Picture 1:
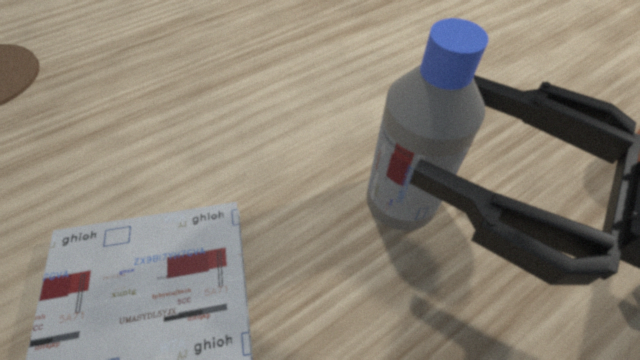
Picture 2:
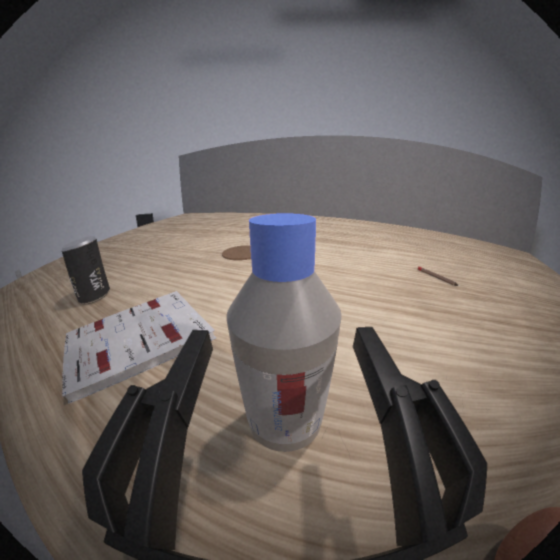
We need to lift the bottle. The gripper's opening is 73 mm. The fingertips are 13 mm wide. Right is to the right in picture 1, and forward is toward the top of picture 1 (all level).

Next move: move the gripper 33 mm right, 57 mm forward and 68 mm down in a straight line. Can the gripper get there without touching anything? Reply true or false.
false
